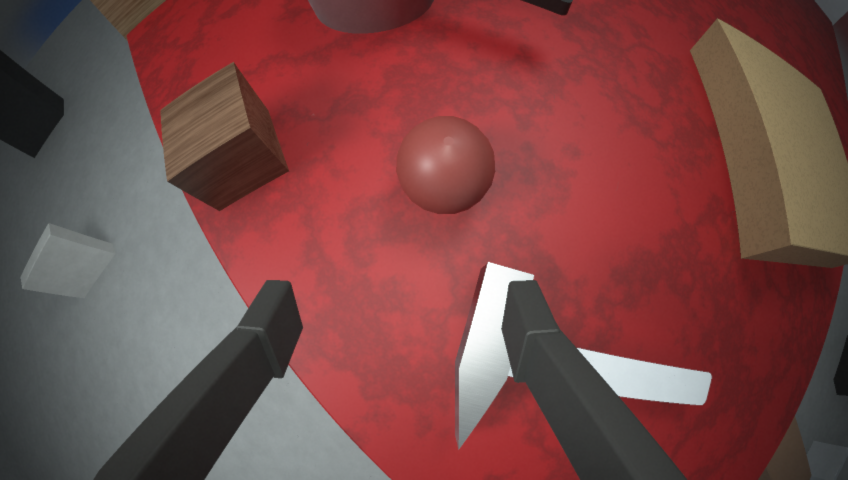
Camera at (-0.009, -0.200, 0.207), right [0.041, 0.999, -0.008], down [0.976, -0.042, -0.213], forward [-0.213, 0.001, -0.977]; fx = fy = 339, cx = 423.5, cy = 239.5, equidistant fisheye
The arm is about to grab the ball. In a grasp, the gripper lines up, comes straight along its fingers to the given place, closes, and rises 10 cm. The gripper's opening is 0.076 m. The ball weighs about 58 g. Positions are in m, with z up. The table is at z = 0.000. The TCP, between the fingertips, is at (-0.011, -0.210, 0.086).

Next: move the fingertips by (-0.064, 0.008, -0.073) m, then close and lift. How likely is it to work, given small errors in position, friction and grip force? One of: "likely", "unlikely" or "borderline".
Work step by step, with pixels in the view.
Open fingertips: (357, 202) and (482, 201)
Their height above the table: 0.013 m
Way in: a finger hits the ball at (487, 191).
Answer: unlikely
